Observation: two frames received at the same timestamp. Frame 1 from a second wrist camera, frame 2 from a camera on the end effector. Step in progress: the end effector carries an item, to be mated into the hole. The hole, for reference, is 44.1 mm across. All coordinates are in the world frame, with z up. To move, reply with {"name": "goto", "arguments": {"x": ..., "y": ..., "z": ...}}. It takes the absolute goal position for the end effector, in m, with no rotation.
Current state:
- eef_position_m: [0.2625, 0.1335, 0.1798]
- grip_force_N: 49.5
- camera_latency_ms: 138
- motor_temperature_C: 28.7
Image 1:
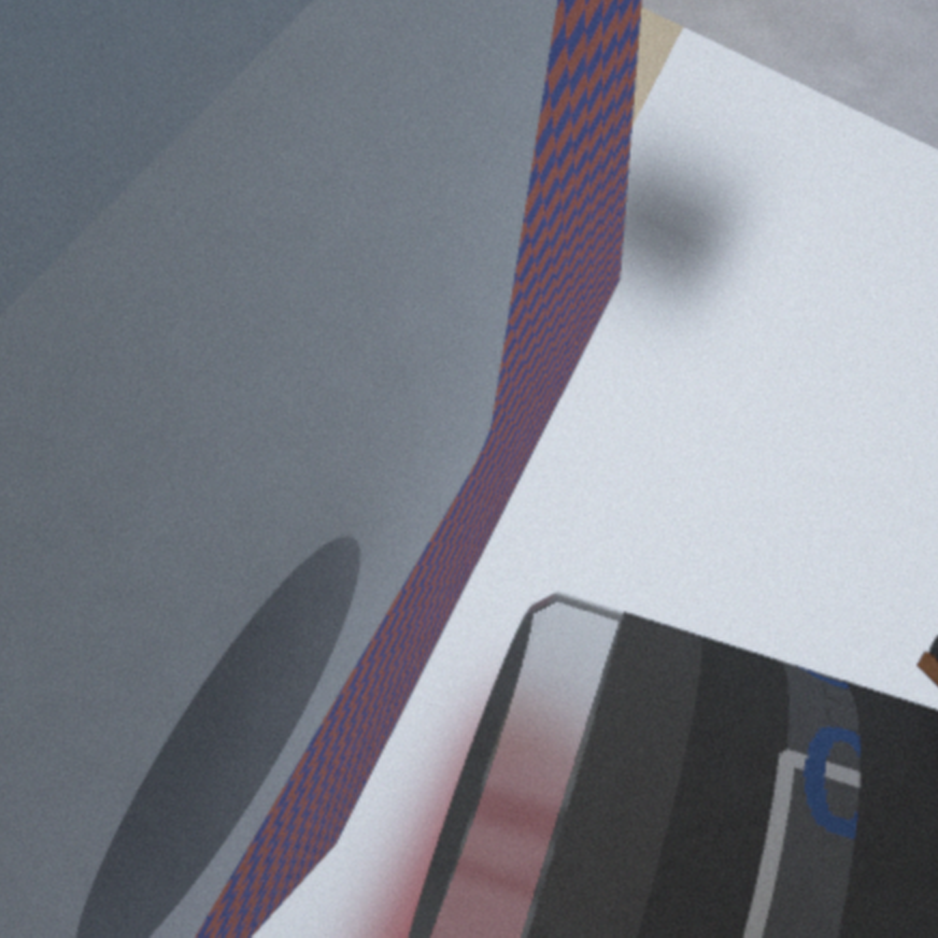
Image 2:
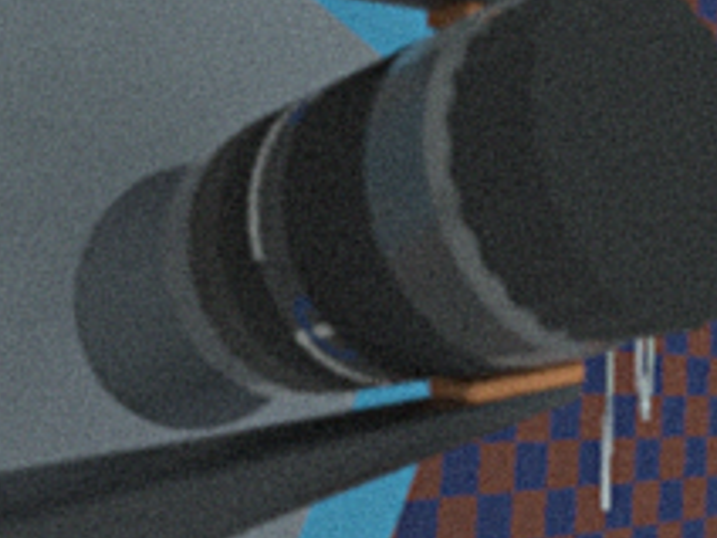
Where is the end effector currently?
[0.2625, 0.1335, 0.1798]
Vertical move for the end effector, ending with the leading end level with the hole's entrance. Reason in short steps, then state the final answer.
Now at [0.2625, 0.1335, 0.1798]
Move by [0.0000, 0.0000, -0.0223]
x: 0.2625 + 0.0000 = 0.2625
y: 0.1335 + 0.0000 = 0.1335
z: 0.1798 - 0.0223 = 0.1575
So: {"name": "goto", "arguments": {"x": 0.2625, "y": 0.1335, "z": 0.1575}}
